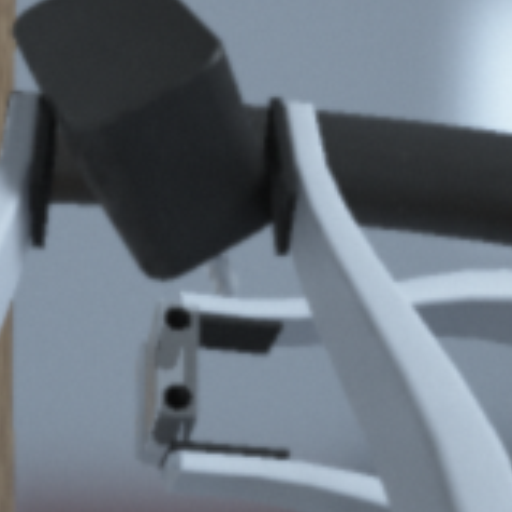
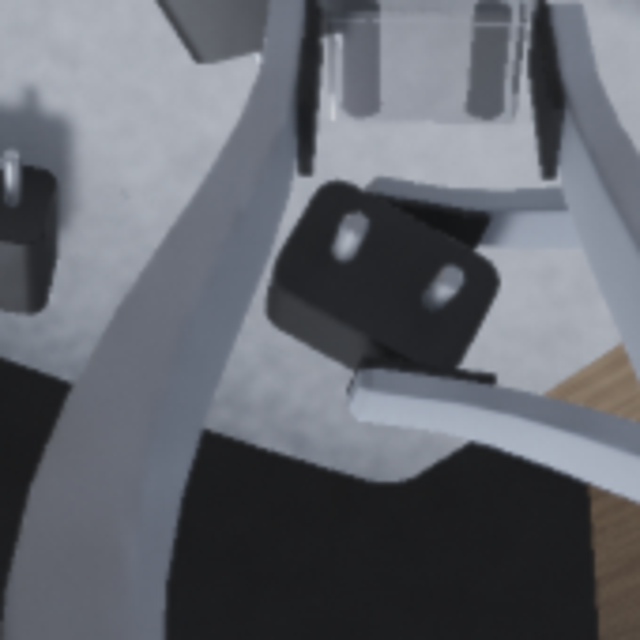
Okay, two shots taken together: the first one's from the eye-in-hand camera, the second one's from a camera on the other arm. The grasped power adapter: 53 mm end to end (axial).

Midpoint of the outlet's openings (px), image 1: (177, 356)
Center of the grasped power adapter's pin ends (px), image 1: (205, 258)
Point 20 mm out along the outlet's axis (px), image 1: (193, 307)
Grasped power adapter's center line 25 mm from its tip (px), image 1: (164, 162)
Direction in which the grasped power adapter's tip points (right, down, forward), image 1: [0.31, 0.72, 0.63]
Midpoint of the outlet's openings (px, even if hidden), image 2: (422, 105)
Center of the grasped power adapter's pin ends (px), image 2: (403, 250)
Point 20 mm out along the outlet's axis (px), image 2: (418, 195)
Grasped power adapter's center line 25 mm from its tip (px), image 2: (383, 282)
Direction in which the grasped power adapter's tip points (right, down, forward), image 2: [0.16, -0.38, -0.91]
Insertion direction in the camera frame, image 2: [0.03, -0.76, -0.65]
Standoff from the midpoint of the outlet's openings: 3.36 cm
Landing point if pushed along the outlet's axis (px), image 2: (408, 105)
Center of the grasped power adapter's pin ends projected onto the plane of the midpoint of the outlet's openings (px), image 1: (177, 347)
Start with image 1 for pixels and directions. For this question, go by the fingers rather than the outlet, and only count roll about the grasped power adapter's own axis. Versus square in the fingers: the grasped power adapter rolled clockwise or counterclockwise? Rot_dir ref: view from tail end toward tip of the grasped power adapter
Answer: Counterclockwise
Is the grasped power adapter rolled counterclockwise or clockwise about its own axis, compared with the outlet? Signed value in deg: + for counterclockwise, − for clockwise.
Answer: 25
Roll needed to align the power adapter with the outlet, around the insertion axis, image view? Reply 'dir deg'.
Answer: cw 25
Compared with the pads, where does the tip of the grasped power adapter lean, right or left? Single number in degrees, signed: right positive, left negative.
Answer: 21
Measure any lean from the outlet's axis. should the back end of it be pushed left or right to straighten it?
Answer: right
